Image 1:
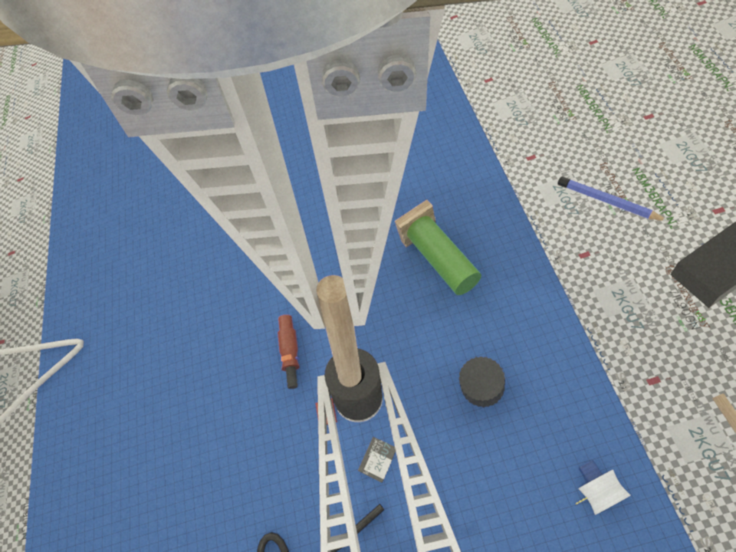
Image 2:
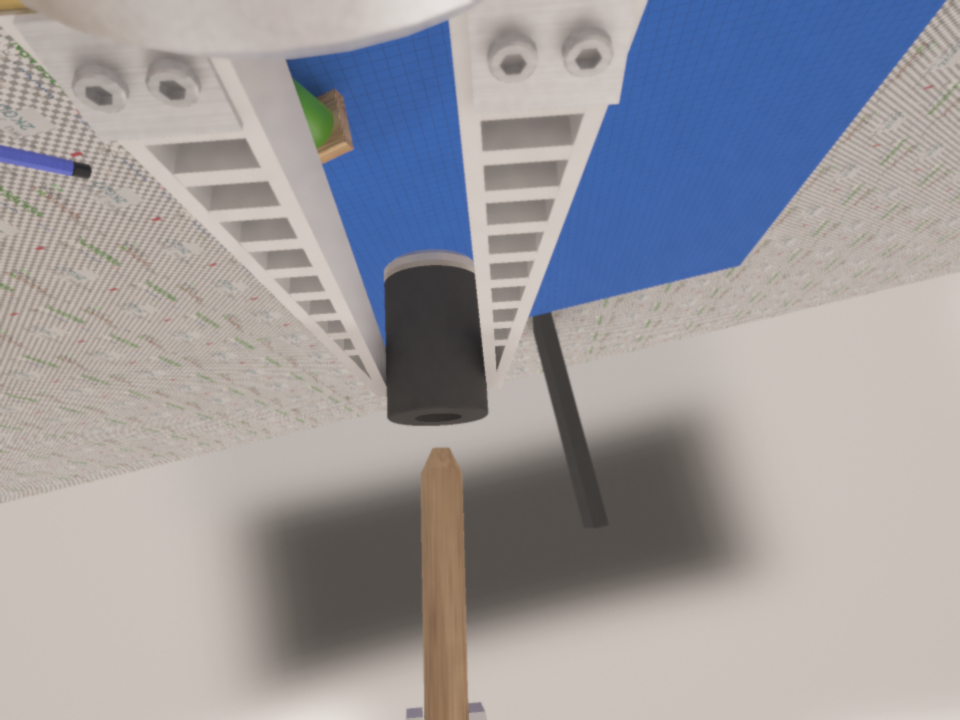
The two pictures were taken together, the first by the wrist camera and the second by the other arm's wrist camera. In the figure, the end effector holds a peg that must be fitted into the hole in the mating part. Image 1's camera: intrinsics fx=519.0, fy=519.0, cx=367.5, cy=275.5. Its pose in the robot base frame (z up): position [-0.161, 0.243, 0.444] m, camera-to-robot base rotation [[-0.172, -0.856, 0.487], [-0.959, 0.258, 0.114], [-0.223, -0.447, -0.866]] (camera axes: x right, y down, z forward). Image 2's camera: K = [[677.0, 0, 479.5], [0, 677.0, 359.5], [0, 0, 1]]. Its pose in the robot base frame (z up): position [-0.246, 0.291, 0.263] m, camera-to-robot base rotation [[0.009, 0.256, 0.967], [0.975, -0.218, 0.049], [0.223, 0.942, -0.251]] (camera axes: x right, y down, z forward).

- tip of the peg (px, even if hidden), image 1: (350, 380)
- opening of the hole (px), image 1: (351, 373)
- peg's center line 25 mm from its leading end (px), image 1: (345, 356)
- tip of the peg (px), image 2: (440, 448)
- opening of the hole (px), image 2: (438, 417)
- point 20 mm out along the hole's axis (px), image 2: (441, 503)
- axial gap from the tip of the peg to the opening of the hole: 8.0 mm
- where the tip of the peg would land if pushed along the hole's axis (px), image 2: (439, 413)
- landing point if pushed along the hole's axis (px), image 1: (352, 386)
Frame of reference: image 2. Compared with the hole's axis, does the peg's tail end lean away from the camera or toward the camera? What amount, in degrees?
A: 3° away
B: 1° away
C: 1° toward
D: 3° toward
A
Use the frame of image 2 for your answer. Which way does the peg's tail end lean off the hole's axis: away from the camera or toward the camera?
away
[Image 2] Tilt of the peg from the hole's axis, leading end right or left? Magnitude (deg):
1° right
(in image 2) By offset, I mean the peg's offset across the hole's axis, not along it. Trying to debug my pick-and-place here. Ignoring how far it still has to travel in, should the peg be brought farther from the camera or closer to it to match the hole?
Farther
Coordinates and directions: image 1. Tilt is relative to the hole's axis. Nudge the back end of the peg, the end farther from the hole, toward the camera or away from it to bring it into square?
Toward the camera
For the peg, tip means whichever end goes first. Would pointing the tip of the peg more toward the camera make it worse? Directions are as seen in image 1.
Yes
